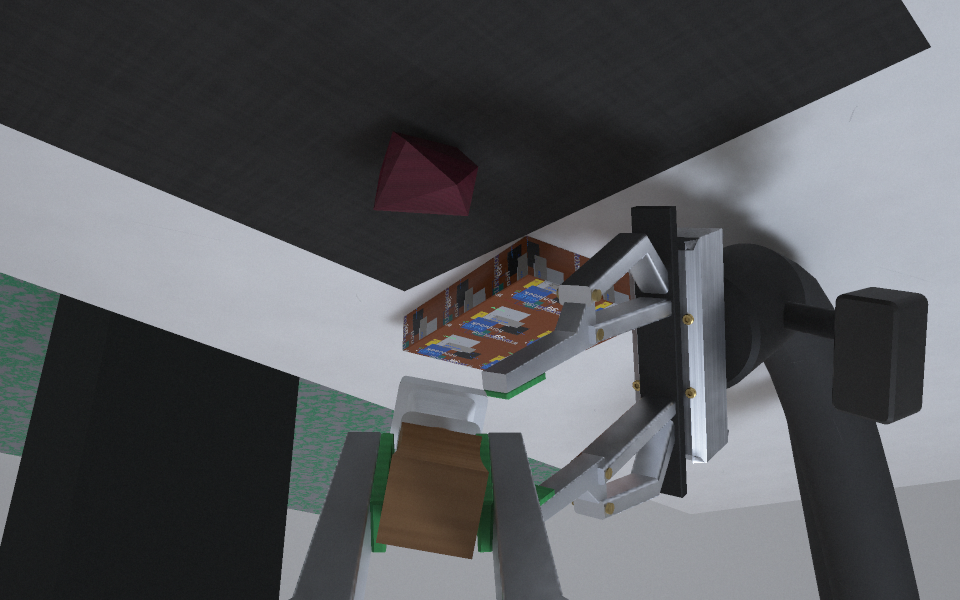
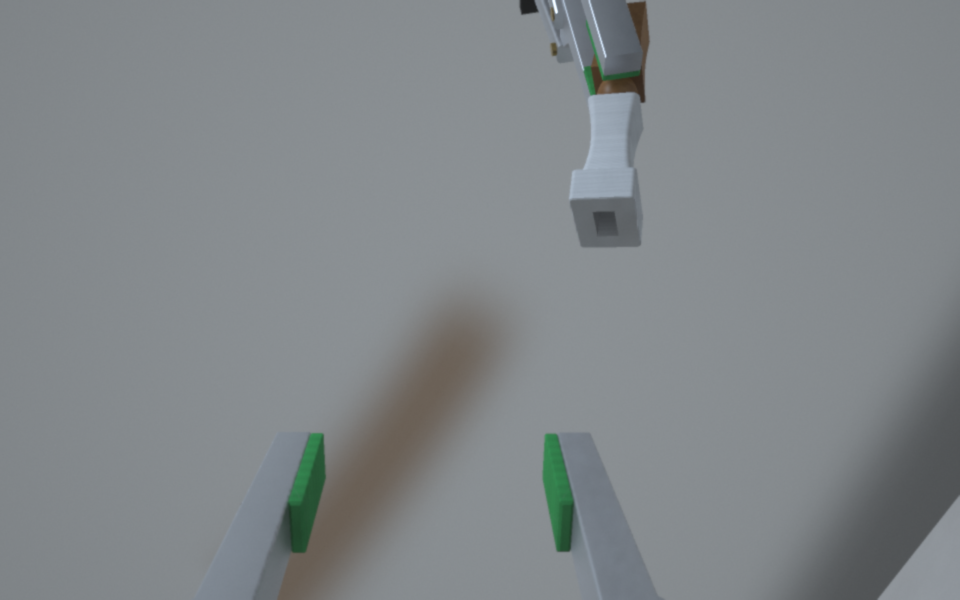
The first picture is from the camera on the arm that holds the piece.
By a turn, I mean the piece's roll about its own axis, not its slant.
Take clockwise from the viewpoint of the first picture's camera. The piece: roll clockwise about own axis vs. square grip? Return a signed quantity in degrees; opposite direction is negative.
10

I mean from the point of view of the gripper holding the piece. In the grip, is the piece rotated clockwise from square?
yes
